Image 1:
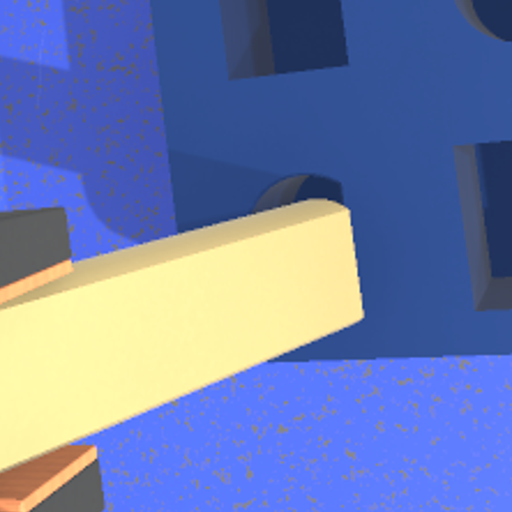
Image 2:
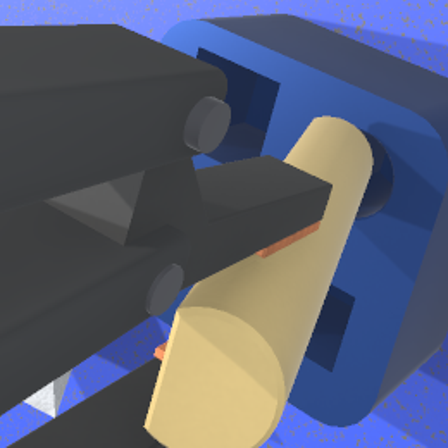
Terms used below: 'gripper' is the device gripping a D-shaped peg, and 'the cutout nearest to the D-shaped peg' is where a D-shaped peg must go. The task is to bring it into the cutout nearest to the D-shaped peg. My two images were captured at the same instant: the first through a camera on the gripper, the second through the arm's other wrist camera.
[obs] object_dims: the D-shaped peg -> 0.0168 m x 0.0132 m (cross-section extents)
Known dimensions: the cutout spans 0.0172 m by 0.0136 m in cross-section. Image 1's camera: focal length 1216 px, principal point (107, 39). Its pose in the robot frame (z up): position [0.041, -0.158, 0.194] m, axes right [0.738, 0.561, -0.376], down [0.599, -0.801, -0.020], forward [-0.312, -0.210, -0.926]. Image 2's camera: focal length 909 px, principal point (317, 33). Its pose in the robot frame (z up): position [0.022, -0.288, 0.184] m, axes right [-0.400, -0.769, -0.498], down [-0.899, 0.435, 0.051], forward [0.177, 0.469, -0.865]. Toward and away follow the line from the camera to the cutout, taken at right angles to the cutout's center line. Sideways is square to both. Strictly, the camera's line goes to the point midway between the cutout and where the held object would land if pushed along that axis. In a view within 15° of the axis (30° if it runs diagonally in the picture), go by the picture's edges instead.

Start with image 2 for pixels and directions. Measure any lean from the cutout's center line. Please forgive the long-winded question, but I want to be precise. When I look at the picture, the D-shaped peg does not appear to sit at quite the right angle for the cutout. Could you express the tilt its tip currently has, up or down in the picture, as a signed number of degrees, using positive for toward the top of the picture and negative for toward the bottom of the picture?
+13°
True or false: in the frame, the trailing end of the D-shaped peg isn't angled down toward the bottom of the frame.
False
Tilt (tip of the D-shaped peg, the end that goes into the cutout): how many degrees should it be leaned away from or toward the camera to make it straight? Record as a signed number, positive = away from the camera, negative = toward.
-17°
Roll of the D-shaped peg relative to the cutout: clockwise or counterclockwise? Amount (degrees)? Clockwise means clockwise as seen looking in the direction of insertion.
0 deg
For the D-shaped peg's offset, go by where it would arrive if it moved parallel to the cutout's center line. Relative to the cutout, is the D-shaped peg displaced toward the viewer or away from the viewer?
Away from the viewer
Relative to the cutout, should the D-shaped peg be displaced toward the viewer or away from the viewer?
Toward the viewer
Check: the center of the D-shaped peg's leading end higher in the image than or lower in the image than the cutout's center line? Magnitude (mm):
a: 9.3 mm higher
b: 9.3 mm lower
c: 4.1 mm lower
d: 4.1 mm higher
d
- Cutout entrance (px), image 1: (308, 239)
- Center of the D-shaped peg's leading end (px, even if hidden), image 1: (327, 262)
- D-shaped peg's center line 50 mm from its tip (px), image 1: (56, 354)
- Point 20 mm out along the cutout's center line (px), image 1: (271, 261)
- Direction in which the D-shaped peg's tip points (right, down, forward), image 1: [0.67, -0.05, 0.74]
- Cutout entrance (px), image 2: (351, 173)
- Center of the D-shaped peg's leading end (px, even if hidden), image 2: (328, 159)
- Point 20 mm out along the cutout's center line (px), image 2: (297, 195)
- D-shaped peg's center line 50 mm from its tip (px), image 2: (271, 263)
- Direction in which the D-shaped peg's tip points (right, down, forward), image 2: [0.17, -0.15, 0.97]
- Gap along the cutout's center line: 4.9 mm
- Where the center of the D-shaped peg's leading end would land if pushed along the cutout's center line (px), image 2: (341, 154)
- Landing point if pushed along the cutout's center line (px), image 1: (334, 256)
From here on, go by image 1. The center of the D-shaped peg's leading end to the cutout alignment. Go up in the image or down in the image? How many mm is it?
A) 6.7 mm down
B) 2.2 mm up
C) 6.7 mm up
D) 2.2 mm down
B
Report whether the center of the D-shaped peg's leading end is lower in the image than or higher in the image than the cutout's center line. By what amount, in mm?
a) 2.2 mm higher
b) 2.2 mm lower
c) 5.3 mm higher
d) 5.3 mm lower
b
